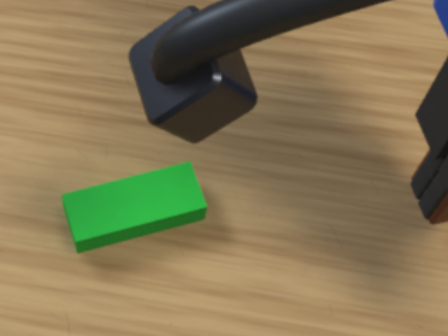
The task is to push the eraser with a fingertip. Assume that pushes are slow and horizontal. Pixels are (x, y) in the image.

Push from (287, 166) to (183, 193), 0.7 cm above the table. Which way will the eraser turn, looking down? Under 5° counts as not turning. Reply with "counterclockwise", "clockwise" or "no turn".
no turn
